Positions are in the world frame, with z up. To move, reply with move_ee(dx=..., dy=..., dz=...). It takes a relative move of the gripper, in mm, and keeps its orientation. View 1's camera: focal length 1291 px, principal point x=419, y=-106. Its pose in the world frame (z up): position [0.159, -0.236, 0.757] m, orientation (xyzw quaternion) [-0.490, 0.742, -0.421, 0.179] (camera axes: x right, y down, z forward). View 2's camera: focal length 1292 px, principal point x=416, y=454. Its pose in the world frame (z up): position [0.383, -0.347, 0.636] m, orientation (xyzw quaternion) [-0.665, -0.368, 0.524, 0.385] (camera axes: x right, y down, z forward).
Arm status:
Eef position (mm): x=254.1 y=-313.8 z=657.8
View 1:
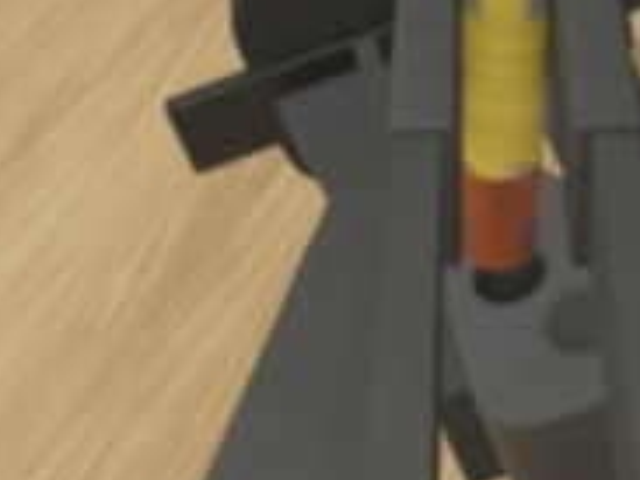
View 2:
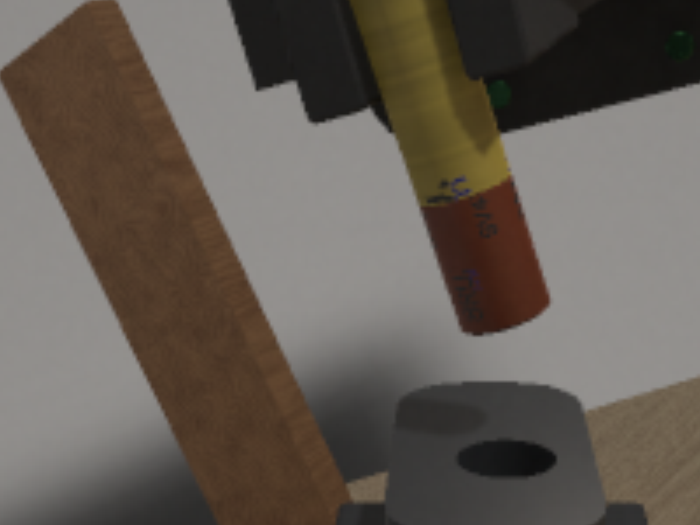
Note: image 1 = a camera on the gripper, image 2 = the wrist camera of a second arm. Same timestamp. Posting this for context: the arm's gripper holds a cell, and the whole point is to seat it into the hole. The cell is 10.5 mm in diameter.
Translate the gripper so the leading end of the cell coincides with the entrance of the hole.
move_ee(dx=3.4, dy=-7.2, dz=-13.6)
